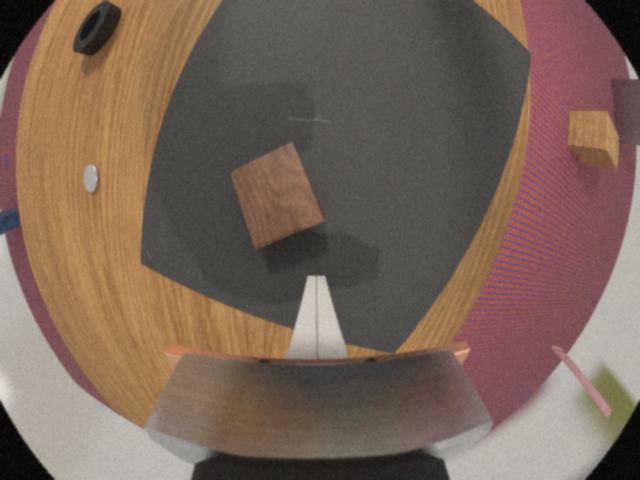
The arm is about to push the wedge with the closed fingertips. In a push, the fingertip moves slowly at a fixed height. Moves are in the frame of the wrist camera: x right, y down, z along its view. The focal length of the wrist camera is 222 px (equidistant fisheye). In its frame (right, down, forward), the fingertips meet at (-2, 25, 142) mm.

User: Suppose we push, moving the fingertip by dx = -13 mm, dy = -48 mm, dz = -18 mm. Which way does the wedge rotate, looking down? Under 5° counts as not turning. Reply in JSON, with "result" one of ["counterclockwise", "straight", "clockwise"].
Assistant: {"result": "counterclockwise"}

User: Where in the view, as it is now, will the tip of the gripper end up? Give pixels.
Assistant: (292, 198)

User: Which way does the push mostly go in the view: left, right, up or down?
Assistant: up

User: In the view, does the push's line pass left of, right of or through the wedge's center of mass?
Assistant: Right of it

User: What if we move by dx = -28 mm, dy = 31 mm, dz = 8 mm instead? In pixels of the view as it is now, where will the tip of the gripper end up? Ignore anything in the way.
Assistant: (277, 318)
